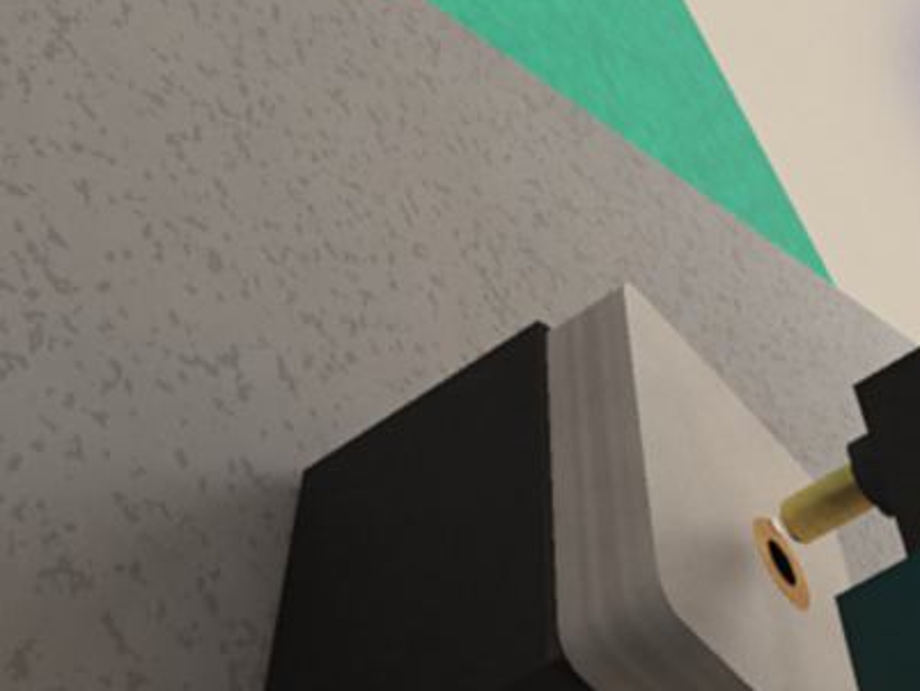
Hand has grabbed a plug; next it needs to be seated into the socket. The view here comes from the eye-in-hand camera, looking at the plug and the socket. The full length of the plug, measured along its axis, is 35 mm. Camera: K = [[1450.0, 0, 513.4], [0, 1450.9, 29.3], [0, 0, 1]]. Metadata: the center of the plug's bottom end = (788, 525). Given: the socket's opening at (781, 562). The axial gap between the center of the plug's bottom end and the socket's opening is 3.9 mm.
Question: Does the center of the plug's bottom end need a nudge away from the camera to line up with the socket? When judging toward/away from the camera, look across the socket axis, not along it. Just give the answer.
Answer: Yes
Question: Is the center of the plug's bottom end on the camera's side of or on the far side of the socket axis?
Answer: Camera's side
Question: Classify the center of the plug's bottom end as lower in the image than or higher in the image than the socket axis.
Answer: Higher
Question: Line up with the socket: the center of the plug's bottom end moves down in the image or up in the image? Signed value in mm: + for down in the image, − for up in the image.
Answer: 3.1
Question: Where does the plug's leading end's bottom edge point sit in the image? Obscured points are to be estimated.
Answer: (797, 541)
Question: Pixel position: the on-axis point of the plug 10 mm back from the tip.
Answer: (862, 484)
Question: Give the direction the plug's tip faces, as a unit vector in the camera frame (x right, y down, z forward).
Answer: [-0.78, 0.56, 0.27]
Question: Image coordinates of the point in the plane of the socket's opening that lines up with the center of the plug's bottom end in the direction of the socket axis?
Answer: (760, 541)
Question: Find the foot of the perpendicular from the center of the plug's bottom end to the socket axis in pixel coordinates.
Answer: (809, 547)
